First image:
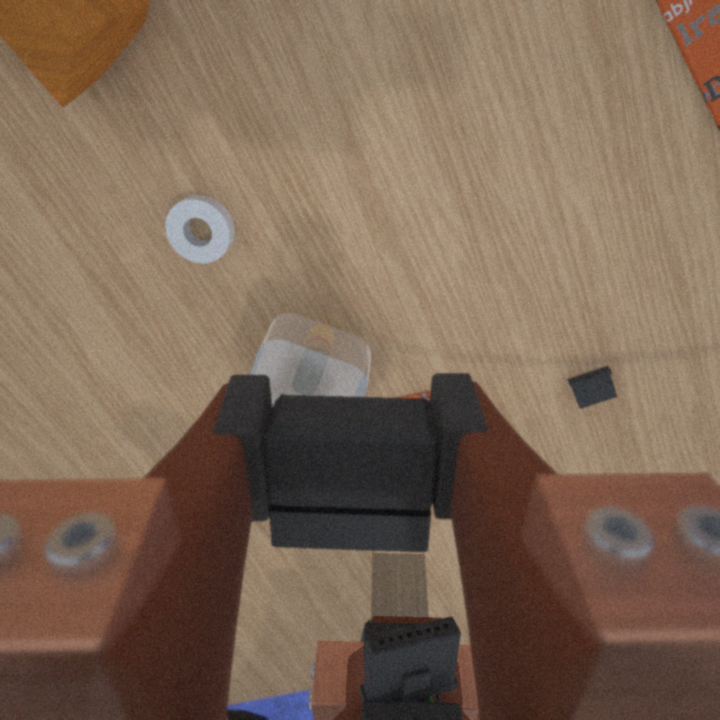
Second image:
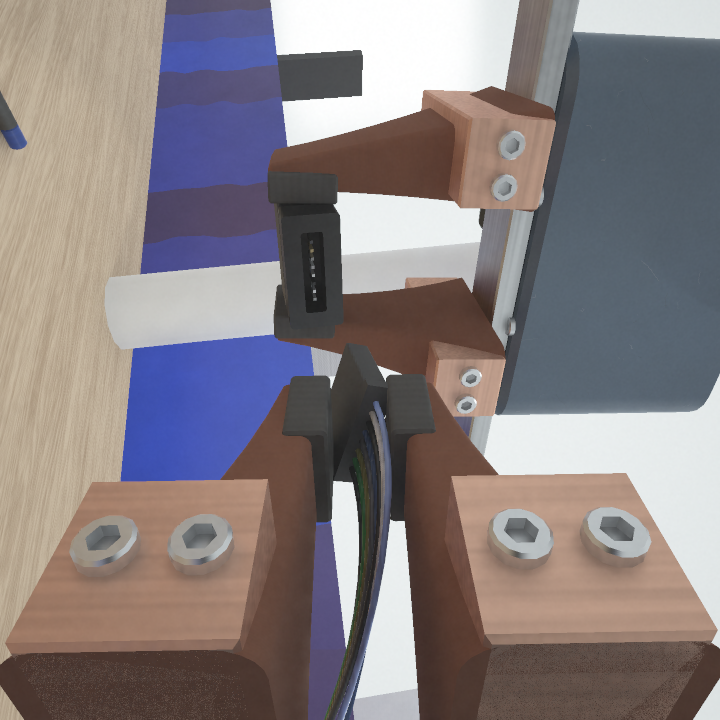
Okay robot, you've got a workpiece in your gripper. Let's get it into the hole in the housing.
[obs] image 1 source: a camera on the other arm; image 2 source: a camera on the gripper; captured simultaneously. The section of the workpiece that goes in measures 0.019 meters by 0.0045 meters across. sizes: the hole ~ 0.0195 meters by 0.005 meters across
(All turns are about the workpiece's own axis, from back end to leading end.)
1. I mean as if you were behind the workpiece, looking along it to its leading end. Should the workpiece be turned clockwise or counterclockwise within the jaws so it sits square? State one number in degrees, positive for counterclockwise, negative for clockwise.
18
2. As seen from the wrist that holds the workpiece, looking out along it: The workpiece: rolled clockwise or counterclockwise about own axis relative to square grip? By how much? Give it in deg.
clockwise, 18°
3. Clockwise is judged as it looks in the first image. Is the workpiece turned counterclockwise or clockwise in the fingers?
counterclockwise
